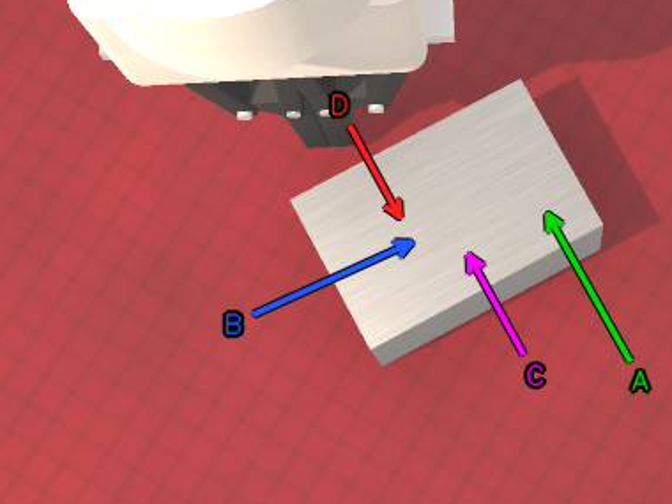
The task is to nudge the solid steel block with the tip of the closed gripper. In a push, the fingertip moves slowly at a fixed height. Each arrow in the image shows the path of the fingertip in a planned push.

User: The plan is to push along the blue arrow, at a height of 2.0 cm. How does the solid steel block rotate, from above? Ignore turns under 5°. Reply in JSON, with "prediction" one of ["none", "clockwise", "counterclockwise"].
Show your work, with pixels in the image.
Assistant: The push goes from (254, 313) to (411, 242).
In the image, it goes mostly right.
The center of mass is at (450, 225).
The push's line passes through the center of mass.
Pushing right, through the center of mass, slides it with almost no turn.
Answer: {"prediction": "none"}
